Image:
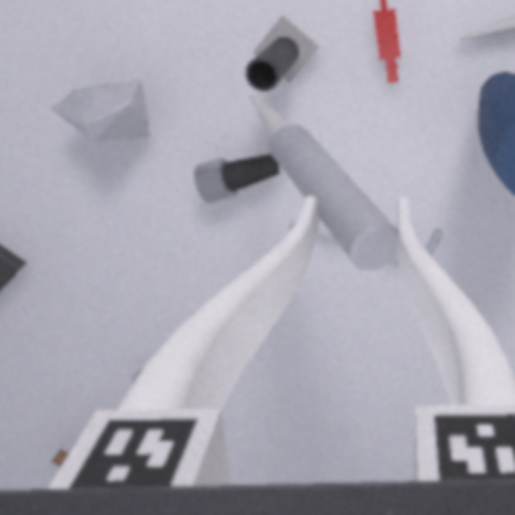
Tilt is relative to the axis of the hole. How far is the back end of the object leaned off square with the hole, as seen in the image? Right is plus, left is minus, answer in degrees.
27°
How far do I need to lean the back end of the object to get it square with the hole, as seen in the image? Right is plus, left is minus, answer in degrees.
-27°
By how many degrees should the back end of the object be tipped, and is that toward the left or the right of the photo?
27°, toward the left.
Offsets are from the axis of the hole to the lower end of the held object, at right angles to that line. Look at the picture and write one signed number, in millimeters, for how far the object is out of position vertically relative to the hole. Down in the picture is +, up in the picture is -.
+9 mm
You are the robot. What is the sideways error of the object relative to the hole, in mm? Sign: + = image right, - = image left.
-5 mm
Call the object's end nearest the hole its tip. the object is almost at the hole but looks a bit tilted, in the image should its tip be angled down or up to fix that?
its tip should be angled down.
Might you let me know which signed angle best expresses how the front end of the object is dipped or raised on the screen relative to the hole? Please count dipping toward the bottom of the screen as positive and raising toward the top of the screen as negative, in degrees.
-8°
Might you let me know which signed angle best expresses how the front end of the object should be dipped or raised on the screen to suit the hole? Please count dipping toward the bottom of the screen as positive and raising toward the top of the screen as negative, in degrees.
+8°
